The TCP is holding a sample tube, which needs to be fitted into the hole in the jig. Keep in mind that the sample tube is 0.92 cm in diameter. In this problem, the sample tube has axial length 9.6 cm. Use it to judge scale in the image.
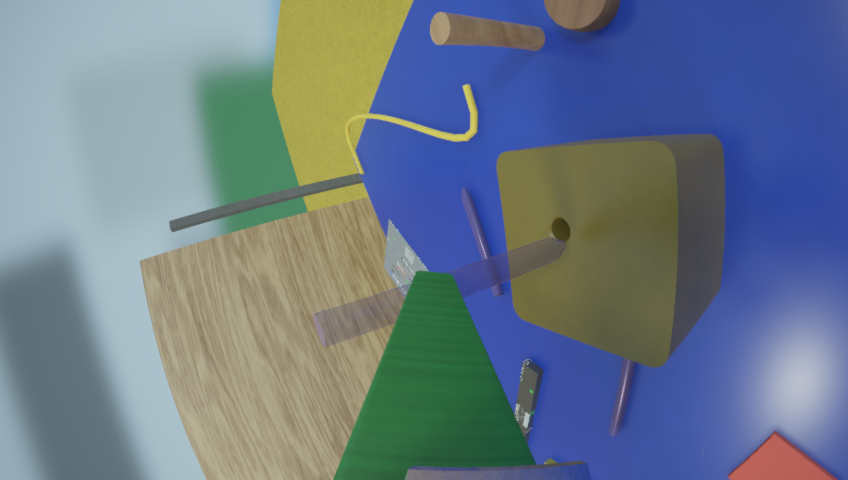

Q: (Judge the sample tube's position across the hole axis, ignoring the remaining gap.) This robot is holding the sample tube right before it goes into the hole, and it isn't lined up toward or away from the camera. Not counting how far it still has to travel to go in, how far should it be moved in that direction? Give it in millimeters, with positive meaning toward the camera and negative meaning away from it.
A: -6 mm

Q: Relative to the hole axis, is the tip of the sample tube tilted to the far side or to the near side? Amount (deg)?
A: Far side, 1.0°

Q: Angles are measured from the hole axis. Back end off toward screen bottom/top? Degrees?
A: Toward screen top, 2.0°

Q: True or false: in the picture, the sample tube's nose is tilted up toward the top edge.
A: False

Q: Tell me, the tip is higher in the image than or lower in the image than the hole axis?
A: Lower

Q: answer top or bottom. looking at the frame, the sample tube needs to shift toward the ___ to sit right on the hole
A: top
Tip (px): [564, 244]
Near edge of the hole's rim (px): [567, 226]
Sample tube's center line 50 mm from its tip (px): [463, 282]
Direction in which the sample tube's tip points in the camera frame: [0.84, -0.23, 0.49]
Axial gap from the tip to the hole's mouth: 7 mm
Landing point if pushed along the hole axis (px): [574, 240]
